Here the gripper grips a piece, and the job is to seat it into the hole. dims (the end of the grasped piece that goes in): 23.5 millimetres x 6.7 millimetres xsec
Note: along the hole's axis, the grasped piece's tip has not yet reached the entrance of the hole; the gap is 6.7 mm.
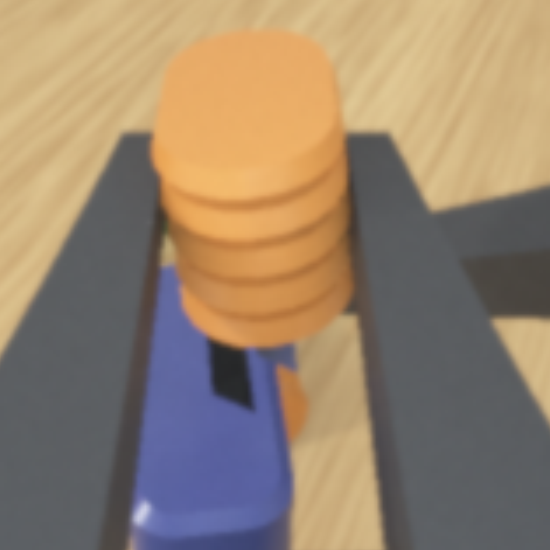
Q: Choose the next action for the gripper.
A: Tilt the piece's tail end 6.0° right, pivoting on its tip. Roll it 6.2° counterclockwise, as seen from its tail end. Shift the piece 8.3 mm left and 1.2 mm closer to the camera. Then push it straight in.
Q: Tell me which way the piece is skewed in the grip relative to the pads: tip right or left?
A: right
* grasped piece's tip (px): [276, 326]
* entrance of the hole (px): [228, 359]
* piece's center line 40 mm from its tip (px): [252, 135]
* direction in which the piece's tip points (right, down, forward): [0.09, 0.83, 0.54]
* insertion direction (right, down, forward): [-0.02, 0.84, 0.54]
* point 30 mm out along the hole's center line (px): [225, 226]
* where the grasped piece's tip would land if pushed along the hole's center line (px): [276, 353]
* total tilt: 6.0°
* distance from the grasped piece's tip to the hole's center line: 8.4 mm
